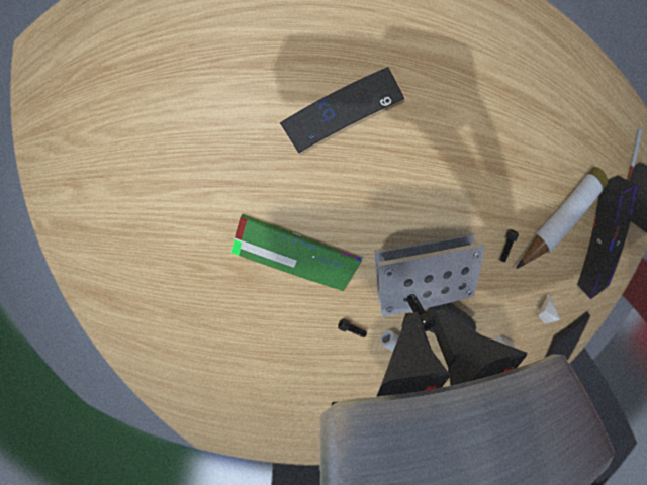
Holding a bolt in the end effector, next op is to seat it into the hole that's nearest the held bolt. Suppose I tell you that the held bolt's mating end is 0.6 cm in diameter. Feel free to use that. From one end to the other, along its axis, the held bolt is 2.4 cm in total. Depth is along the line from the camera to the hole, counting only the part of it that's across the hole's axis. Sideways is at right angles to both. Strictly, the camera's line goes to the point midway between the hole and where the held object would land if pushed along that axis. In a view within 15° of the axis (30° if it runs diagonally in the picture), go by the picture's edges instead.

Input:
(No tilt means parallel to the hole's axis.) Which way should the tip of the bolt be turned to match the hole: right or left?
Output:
Right

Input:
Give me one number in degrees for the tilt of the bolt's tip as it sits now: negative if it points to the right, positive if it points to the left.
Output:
+5°

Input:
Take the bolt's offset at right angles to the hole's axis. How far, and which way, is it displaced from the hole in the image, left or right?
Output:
2.1 mm left

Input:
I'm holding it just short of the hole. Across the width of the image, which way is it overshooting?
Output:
To the left.

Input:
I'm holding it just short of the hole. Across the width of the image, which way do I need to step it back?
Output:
To the right.
